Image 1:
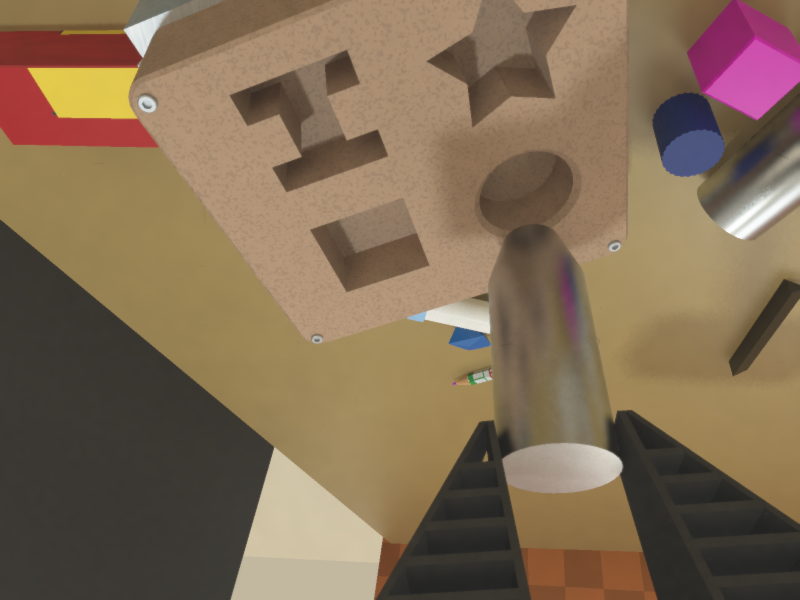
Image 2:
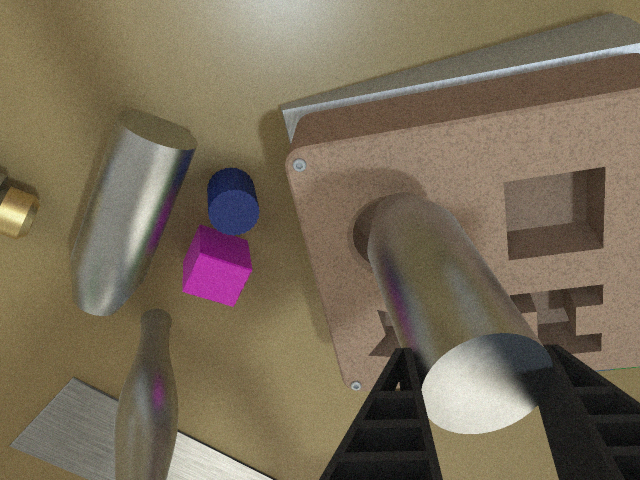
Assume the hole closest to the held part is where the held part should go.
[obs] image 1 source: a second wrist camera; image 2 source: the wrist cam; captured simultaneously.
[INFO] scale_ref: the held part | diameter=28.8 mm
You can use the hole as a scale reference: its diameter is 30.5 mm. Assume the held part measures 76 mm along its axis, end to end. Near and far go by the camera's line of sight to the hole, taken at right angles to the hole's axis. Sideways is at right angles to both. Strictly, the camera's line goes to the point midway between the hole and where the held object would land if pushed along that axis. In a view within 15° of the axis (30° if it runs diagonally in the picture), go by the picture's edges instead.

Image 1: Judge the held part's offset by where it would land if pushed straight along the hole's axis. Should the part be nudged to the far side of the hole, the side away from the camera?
No
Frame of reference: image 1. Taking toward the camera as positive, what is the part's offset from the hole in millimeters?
-12.0 mm
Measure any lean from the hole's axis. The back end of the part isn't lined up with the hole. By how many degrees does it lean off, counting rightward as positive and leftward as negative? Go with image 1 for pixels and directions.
-11°
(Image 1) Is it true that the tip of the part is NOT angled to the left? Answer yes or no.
yes
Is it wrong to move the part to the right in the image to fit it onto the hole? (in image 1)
No
